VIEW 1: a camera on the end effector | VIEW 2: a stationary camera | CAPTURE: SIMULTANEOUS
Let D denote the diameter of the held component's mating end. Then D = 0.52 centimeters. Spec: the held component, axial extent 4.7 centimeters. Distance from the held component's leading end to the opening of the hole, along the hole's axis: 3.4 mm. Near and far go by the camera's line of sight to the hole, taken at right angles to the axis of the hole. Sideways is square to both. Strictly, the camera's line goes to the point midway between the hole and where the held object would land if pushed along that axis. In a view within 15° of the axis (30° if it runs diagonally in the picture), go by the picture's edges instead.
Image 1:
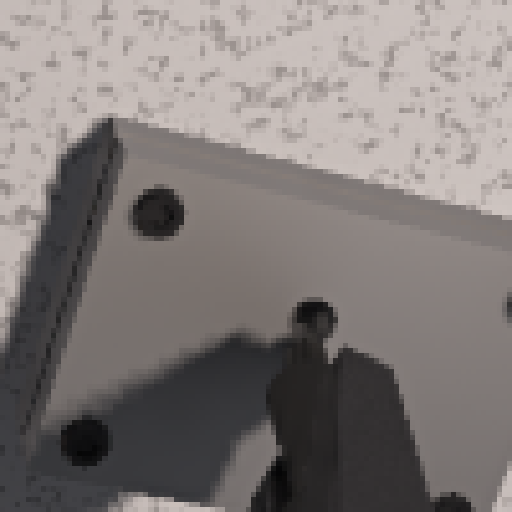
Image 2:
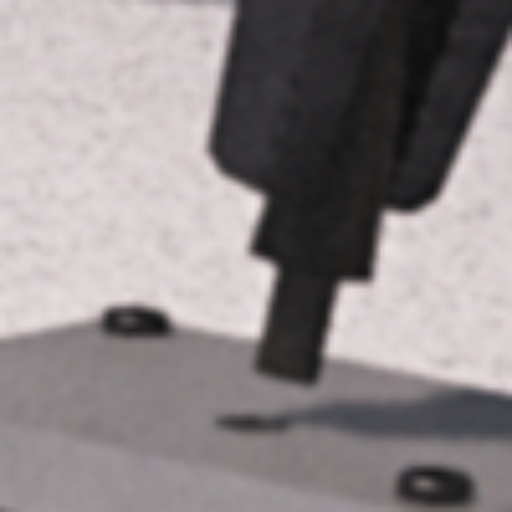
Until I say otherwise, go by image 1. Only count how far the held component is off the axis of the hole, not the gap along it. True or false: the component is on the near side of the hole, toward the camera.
False
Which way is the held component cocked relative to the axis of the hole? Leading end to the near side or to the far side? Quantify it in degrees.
Near side, 2°
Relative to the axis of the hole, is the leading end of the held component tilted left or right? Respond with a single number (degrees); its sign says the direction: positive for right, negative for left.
10
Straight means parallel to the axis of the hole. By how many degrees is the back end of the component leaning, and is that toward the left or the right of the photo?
10°, toward the left.
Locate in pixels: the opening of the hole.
[312, 322]
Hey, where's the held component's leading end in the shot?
[305, 357]
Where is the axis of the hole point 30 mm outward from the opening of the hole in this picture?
[378, 437]
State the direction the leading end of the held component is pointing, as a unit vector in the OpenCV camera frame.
[-0.08, -0.44, 0.89]
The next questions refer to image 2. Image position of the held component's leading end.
[284, 377]
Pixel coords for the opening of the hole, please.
[253, 424]
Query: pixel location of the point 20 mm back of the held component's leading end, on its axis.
[342, 128]
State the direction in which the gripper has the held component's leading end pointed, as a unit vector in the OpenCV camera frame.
[-0.26, 0.95, 0.18]
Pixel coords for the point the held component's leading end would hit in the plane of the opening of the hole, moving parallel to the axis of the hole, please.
[282, 419]
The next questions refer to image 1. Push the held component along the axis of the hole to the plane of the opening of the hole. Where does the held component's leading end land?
[299, 345]
